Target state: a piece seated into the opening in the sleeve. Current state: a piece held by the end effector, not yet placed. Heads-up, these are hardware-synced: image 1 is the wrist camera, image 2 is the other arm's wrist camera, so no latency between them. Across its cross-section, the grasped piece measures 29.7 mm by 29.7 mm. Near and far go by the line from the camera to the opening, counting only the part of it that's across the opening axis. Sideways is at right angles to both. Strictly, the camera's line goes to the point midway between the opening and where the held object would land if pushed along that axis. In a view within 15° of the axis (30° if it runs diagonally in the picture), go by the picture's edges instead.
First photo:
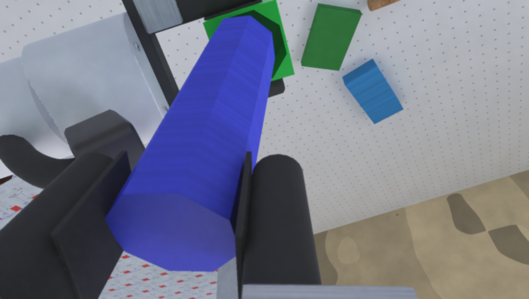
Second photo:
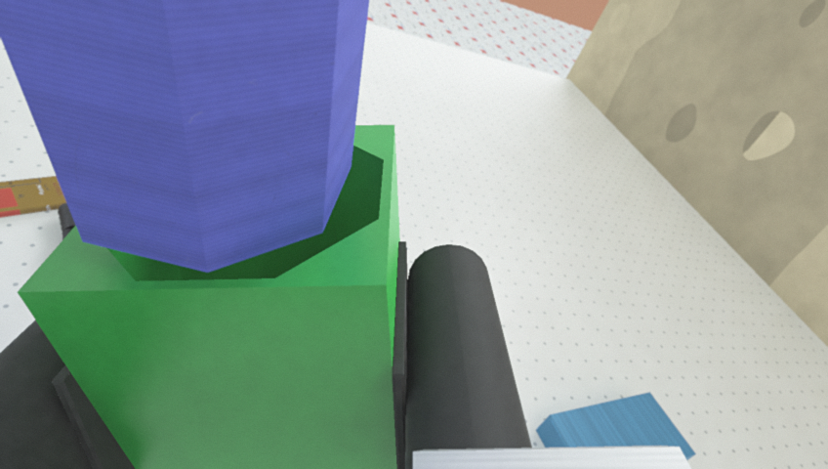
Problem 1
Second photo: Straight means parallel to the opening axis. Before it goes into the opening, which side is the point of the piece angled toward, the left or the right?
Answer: It's angled toward the left.
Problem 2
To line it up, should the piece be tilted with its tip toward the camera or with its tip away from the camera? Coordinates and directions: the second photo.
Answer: Tilt it 12° with its tip toward the camera.
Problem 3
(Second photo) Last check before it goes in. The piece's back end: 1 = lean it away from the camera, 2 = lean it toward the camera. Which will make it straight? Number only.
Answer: 1
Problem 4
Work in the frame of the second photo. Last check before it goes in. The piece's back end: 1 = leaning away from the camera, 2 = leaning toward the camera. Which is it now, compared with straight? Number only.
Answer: 2
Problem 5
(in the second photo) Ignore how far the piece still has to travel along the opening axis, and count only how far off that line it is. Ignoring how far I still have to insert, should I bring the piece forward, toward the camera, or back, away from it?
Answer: I should bring it back.
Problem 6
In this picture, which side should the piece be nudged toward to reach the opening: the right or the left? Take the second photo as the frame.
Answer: It should be nudged toward the right.
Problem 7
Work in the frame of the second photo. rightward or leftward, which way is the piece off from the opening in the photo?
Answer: leftward
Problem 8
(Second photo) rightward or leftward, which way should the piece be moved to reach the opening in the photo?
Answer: rightward
